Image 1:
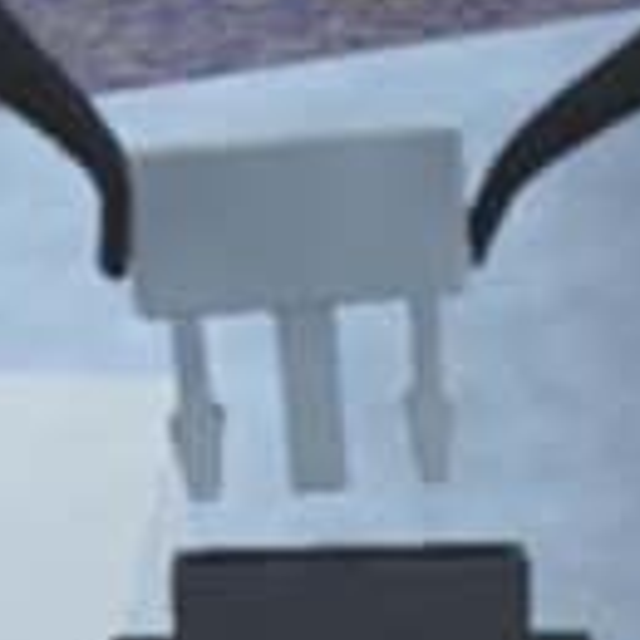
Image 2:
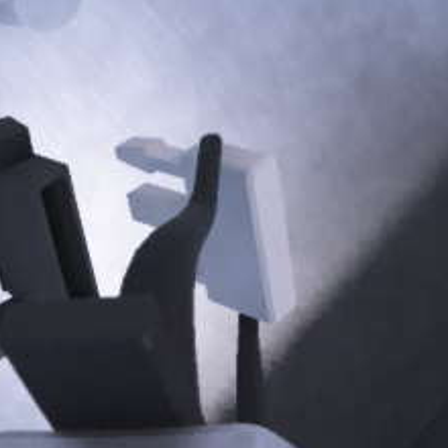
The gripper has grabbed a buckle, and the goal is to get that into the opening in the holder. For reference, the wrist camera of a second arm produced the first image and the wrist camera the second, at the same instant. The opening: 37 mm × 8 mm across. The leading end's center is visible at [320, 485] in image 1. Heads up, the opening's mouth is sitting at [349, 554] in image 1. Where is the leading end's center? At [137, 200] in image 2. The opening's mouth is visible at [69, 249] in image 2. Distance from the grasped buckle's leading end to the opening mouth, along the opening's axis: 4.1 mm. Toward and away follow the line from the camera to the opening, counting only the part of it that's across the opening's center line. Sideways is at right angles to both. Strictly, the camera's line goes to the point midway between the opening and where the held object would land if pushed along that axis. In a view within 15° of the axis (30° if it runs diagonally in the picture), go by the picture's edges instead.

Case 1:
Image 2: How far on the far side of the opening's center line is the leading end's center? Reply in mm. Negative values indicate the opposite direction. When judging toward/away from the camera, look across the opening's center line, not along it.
12.9
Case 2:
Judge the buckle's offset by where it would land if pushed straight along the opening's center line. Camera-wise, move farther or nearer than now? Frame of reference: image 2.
Nearer
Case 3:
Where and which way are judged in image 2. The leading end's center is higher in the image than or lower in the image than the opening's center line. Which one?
Higher
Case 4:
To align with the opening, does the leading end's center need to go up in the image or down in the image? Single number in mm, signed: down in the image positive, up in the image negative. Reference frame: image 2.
16.8
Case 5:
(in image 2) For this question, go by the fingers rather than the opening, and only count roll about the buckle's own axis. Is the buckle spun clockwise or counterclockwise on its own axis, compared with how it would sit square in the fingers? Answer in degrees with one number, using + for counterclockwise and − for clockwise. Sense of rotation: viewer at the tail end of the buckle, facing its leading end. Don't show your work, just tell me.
-10
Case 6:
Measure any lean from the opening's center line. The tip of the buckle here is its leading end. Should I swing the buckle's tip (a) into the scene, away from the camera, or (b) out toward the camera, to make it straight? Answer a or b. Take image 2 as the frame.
b
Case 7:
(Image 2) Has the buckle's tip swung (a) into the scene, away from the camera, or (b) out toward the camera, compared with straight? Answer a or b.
a
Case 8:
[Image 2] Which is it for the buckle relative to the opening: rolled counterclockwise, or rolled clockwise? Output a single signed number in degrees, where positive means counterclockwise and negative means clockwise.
-1
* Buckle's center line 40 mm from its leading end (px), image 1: [290, 154]
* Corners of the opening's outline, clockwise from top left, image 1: [188, 550], [507, 543], [516, 559], [184, 566]
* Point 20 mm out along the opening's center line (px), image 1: [346, 378]
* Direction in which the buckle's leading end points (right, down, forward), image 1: [0.08, 0.93, 0.35]
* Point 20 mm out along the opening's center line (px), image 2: [133, 275]
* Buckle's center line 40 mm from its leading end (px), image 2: [266, 241]
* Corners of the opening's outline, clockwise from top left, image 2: [39, 190], [64, 173], [96, 300], [74, 318]
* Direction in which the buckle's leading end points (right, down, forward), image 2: [-0.79, -0.11, 0.60]
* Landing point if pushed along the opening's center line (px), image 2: [125, 196]
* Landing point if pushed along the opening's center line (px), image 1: [321, 518]
